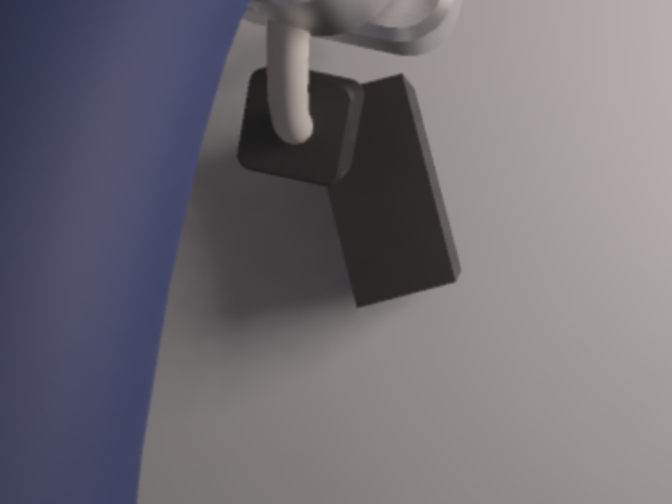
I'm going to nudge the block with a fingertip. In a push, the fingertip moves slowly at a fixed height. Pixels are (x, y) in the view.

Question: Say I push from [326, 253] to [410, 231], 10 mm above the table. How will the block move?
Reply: It slides, and turns counterclockwise by about 40° (seen from above).
